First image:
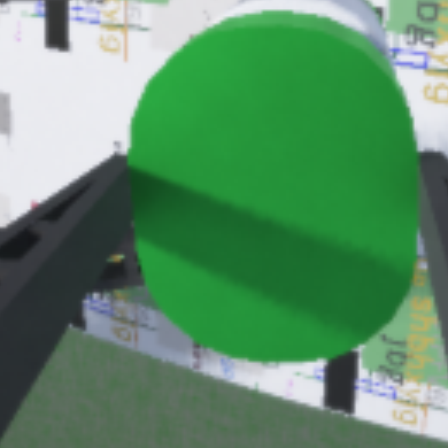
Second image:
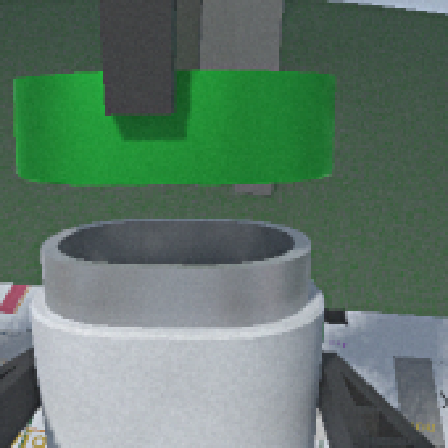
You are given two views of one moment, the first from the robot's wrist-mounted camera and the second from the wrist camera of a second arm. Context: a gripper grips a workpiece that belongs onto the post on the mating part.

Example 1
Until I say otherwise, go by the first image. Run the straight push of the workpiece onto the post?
Yes. It's lined up and straight, so push it straight on.
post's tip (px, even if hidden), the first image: [287, 150]
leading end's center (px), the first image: [281, 172]
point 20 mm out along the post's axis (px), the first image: [275, 195]
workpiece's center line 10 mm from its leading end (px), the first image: [275, 197]
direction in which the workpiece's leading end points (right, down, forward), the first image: [0.00, -0.20, 0.98]
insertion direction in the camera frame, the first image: [0.00, -0.20, 0.98]
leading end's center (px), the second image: [175, 167]
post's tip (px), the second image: [176, 239]
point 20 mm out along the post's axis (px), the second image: [174, 104]
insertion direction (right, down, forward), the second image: [-0.01, 0.95, 0.31]
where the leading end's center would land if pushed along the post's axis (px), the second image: [176, 239]
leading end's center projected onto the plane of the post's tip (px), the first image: [287, 150]
